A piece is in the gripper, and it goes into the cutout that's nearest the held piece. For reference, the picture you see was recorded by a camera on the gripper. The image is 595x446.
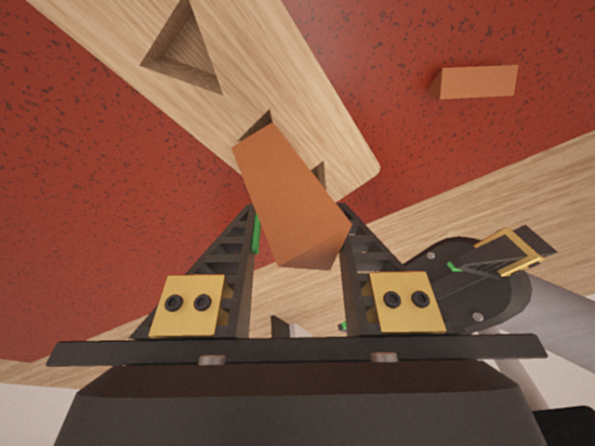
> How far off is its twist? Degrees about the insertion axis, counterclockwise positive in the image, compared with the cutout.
-17
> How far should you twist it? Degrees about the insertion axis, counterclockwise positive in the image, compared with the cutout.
+17
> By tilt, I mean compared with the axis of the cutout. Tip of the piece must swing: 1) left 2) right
2
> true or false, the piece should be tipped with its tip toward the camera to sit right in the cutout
false
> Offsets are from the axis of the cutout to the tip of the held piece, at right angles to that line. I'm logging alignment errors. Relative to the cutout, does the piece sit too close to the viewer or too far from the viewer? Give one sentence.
It sits too far from the viewer.
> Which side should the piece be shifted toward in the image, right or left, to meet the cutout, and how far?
Right, 2.3 mm
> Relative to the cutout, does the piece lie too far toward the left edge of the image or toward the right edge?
It lies too far toward the left edge.
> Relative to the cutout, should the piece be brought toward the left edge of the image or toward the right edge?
It should be brought toward the right edge.
